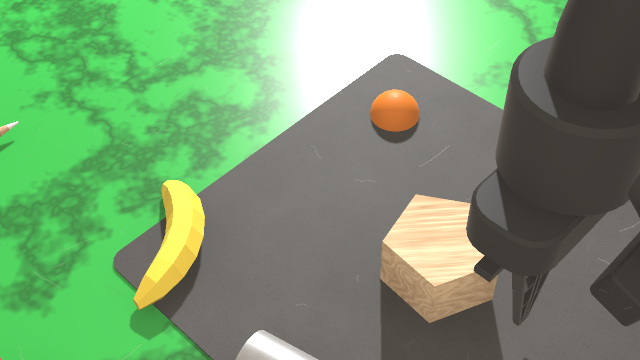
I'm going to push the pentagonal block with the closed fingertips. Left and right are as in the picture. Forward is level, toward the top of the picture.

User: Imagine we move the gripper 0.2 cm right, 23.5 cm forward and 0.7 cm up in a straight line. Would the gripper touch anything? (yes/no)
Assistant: no
